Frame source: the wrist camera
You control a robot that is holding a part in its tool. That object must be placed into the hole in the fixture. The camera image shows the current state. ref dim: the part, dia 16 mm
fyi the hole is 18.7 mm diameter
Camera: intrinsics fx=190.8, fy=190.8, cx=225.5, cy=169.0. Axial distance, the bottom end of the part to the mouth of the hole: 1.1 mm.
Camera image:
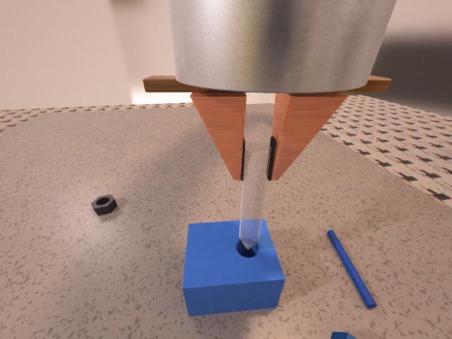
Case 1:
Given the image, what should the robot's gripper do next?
It's lined up and straight, so push it straight in.
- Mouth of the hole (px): (247, 246)
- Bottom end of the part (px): (248, 247)
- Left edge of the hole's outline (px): (236, 245)
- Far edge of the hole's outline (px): (248, 238)
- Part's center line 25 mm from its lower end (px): (250, 227)
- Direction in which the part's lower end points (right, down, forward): [0.00, 0.85, 0.53]
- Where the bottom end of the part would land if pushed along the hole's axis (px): (248, 248)
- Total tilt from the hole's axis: 0°
